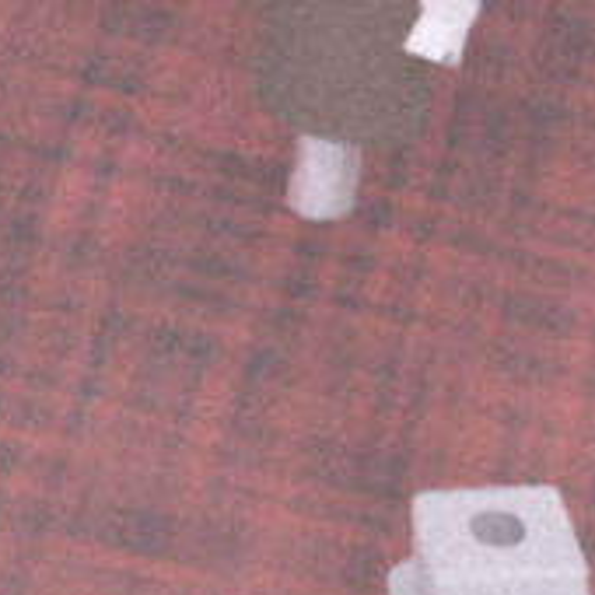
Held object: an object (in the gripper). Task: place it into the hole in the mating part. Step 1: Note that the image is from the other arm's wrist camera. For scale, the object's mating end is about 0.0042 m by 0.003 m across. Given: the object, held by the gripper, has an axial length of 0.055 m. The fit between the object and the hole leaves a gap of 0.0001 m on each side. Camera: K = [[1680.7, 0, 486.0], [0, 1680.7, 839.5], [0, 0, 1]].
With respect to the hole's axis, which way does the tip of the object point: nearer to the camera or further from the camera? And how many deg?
Further, 1°

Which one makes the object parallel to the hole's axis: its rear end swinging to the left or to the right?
Left

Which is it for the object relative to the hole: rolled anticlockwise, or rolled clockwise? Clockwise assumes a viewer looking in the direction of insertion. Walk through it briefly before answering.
Across its tip, its midline runs from (293, 194) to (347, 214)
Matched to the hole, that would run from (290, 199) to (349, 209)
So it's rolled about 30° clockwise
=> Clockwise

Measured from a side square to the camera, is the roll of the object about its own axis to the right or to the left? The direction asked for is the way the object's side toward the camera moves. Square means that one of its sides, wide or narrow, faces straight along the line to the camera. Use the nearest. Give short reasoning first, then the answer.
Across its tip, its midline runs from (293, 194) to (347, 214)
Square to the camera, that would run from (290, 198) to (349, 210)
So it's rolled about 22° to the left
=> Left

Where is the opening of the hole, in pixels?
(497, 528)

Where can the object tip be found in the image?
(320, 204)

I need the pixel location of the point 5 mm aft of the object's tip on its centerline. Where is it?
(336, 103)

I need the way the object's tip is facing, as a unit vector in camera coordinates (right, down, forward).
[-0.22, 0.73, 0.65]

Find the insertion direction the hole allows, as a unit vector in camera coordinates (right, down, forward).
[-0.03, 0.76, 0.65]

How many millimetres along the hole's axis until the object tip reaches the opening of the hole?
18.6 mm

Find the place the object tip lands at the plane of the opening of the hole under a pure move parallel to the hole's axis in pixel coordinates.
(332, 529)
